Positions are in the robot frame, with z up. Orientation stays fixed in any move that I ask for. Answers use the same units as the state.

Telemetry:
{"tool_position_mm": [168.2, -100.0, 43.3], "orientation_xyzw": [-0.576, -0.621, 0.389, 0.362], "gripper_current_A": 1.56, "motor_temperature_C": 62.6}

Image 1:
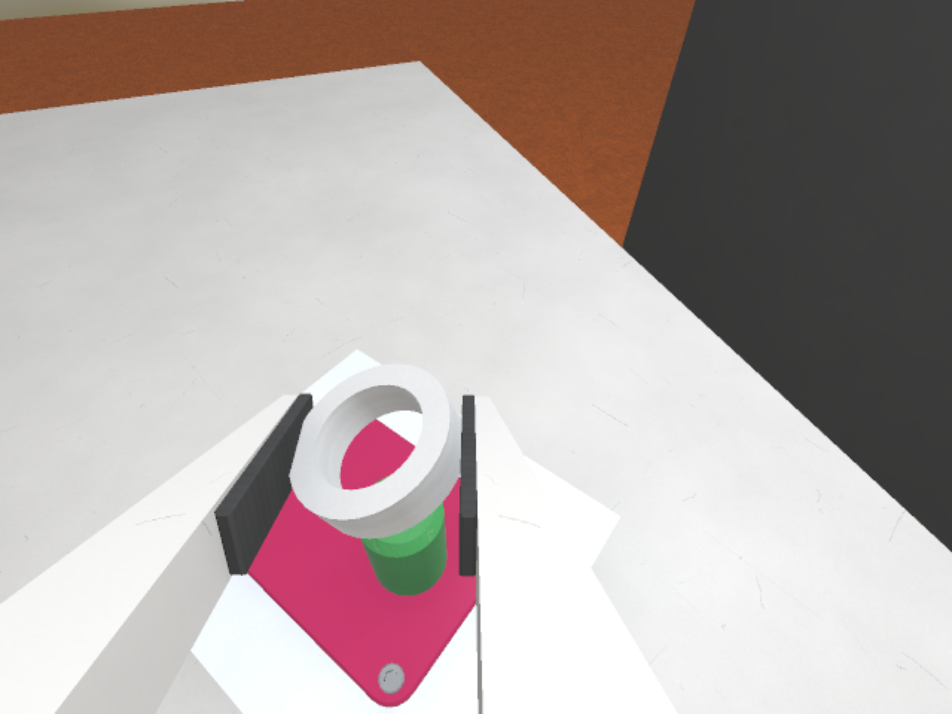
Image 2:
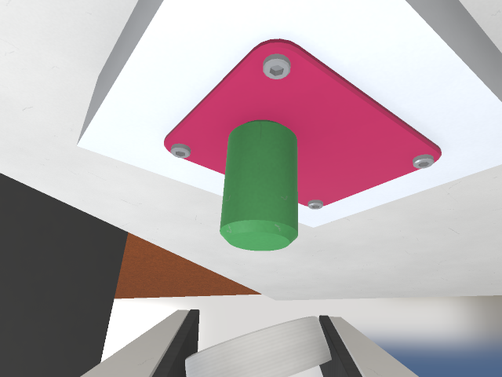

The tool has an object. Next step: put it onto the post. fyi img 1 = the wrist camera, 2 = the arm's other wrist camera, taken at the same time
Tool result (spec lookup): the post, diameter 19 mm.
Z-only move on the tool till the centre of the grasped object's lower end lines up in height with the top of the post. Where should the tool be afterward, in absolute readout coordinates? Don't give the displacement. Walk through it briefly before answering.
Now at [168.2, -100.0, 43.3]
Move by [0.0, 0.0, -21.4]
x: 168.2 + 0.0 = 168.2
y: -100.0 + 0.0 = -100.0
z: 43.3 - 21.4 = 21.9
Answer: [168.2, -100.0, 21.9]
